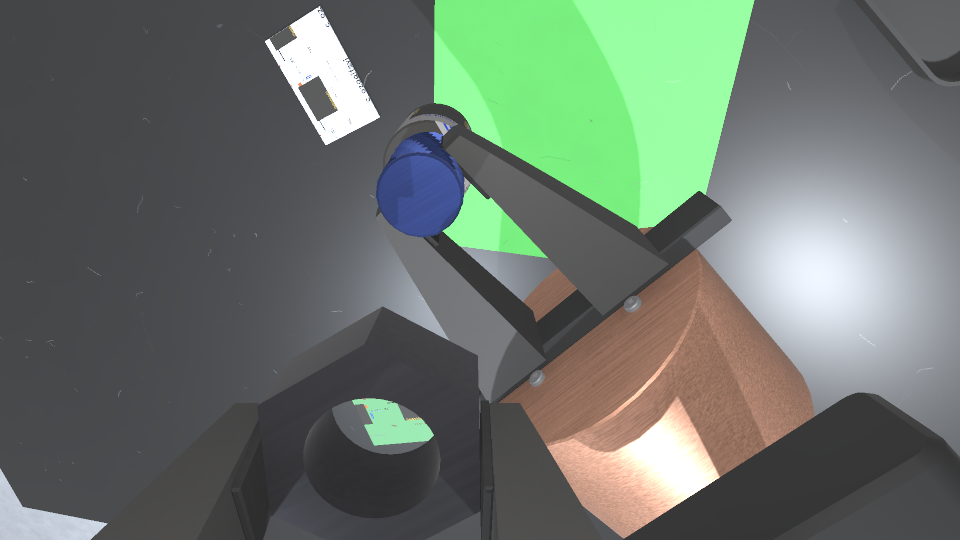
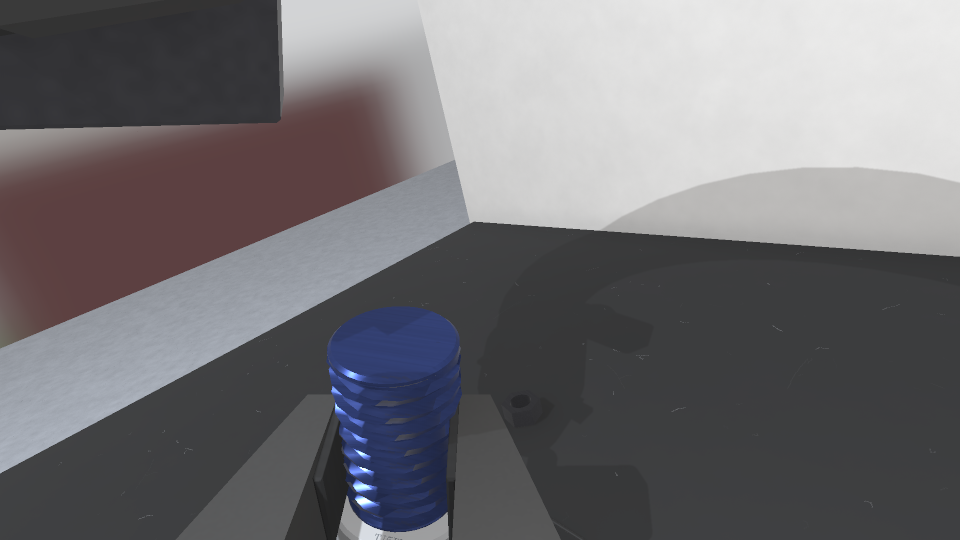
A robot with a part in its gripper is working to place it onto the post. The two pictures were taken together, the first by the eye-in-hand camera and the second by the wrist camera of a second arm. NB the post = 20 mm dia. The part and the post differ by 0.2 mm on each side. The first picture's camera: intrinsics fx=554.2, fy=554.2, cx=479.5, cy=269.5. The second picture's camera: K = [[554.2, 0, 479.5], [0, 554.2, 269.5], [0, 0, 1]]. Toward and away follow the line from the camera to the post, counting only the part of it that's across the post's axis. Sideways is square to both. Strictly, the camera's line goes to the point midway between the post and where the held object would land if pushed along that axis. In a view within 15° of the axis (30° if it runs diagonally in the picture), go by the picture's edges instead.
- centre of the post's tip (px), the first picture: (419, 196)
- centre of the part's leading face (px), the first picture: (388, 404)
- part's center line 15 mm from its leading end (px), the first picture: (374, 452)
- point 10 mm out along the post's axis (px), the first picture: (415, 209)
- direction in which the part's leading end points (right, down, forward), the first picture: [-0.02, -0.26, 0.97]
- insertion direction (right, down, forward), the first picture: [-0.02, -0.38, 0.92]
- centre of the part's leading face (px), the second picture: (85, 95)
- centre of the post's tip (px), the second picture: (394, 338)
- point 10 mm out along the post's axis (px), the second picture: (389, 278)
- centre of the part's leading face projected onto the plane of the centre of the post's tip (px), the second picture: (187, 423)
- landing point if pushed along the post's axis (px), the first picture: (409, 309)
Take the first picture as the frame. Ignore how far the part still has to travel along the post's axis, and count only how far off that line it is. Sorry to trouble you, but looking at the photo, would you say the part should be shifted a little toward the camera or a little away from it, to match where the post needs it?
toward
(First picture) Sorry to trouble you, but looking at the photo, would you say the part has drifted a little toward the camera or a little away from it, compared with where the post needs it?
away
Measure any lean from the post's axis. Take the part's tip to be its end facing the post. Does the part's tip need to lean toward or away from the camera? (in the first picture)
It needs to lean toward the camera.
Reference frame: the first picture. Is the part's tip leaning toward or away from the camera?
It's leaning away from the camera.
